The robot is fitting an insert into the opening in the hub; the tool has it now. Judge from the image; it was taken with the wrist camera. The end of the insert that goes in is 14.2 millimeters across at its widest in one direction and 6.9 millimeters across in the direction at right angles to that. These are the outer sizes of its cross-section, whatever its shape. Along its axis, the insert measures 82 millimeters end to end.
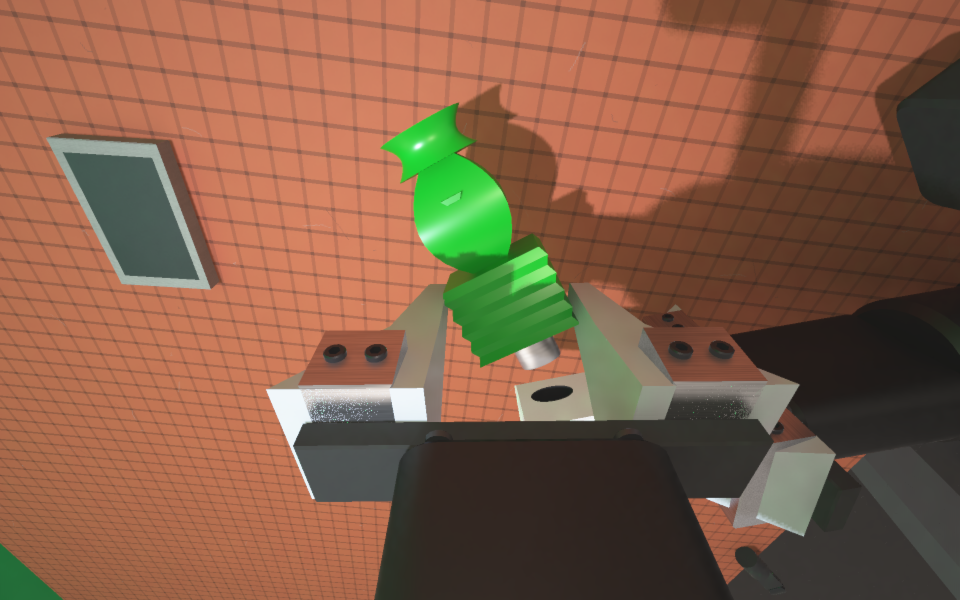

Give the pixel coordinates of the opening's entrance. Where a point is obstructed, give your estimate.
(552, 393)

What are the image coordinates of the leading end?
(541, 360)

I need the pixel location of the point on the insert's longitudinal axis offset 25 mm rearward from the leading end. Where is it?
(509, 298)

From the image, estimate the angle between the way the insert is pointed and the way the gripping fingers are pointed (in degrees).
103°

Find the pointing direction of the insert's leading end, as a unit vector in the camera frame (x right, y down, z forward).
[0.46, 0.84, 0.29]

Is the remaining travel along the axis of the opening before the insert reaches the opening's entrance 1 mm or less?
No

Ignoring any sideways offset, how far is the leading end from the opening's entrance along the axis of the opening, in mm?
12.3 mm

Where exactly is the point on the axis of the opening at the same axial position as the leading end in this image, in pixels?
(548, 365)

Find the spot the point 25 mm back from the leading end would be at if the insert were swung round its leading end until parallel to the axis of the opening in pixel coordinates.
(534, 296)

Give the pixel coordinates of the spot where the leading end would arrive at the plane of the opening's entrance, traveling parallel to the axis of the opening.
(545, 388)

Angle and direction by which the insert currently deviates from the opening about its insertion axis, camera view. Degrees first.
4° clockwise

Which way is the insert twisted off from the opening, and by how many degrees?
Clockwise, 4°

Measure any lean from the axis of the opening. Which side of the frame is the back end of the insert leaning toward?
Left

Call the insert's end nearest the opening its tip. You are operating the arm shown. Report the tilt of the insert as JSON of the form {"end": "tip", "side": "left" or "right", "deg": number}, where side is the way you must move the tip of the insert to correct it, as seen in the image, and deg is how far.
{"end": "tip", "side": "left", "deg": 18}

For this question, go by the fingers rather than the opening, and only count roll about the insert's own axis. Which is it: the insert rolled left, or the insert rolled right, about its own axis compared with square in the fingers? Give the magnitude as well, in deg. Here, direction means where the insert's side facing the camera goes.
Left, 2°

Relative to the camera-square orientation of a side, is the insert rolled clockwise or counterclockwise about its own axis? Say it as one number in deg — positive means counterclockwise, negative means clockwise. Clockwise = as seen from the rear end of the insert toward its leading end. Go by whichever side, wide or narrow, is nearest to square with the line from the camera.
-7

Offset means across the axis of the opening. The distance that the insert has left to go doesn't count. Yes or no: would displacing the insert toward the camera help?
Yes

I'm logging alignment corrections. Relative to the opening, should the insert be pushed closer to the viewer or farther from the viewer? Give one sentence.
It should be pushed closer to the viewer.

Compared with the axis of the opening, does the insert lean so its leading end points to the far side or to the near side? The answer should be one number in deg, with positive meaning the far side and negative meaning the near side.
-8

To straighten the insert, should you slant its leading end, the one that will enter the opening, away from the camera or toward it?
away
